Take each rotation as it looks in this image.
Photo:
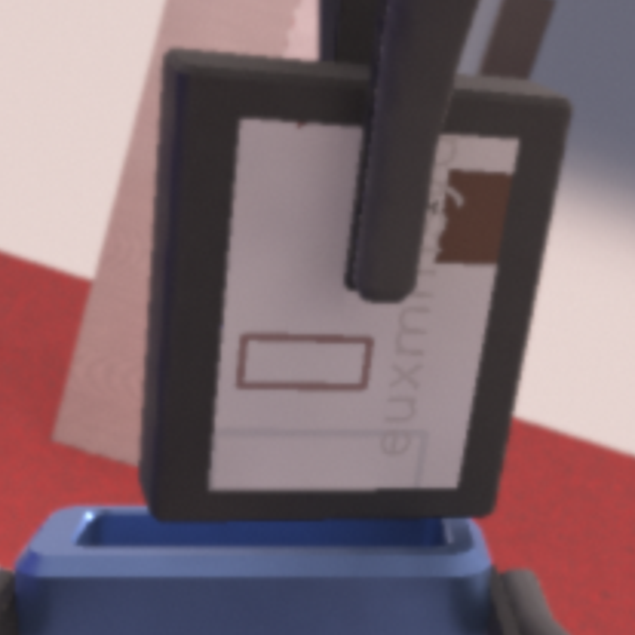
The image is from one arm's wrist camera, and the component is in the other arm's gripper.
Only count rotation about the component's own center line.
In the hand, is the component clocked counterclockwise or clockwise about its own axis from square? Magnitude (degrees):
0.0°
